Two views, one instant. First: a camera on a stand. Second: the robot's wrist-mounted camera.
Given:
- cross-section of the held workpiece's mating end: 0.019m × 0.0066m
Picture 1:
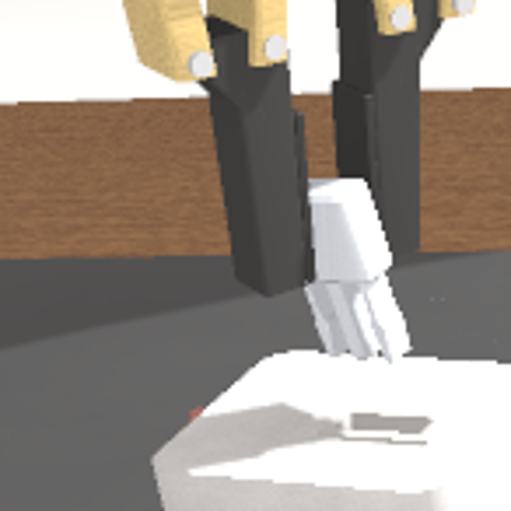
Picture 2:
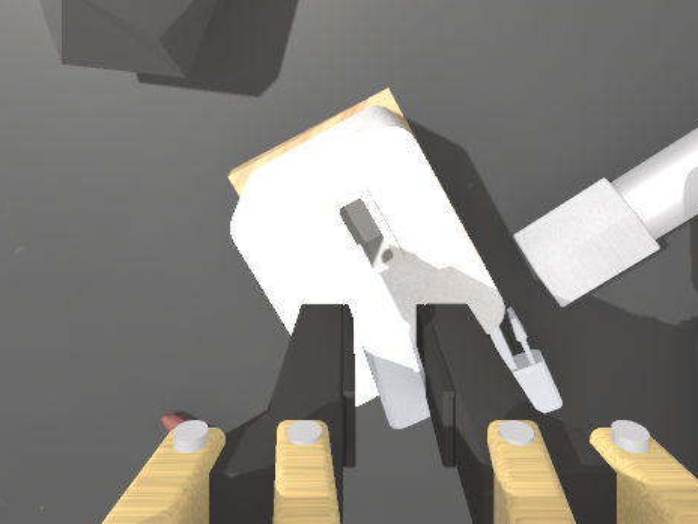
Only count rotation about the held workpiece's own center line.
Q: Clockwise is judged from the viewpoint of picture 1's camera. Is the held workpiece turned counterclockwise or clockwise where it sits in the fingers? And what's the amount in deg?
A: counterclockwise, 17 degrees
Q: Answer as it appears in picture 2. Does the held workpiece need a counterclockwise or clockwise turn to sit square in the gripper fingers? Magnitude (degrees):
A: clockwise, 17 degrees
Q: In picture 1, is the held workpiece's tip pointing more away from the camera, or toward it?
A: away
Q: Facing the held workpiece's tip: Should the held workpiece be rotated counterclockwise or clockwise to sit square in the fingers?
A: counterclockwise
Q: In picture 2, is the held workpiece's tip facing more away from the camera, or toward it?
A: away
